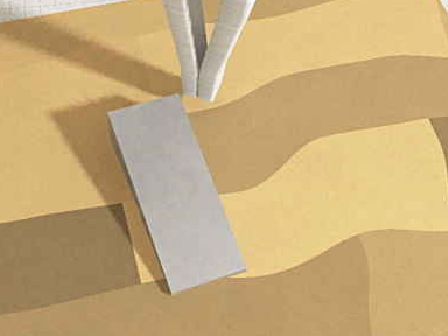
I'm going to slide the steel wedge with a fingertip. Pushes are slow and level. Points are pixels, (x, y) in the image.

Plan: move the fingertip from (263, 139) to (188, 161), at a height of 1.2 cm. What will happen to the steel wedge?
It slides along with almost no turn.
